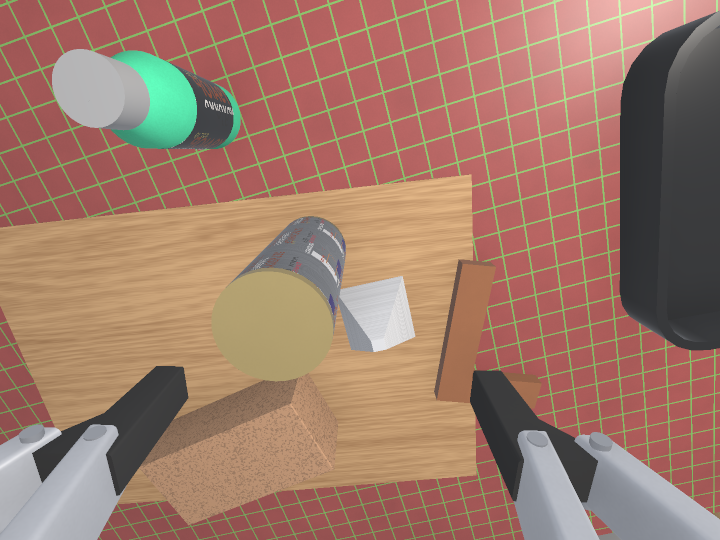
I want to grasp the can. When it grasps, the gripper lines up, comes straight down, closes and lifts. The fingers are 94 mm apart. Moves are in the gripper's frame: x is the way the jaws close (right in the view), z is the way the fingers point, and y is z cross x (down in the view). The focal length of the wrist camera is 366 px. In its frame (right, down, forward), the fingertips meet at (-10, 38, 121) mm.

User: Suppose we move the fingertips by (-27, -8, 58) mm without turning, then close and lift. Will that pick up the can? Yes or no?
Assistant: Yes
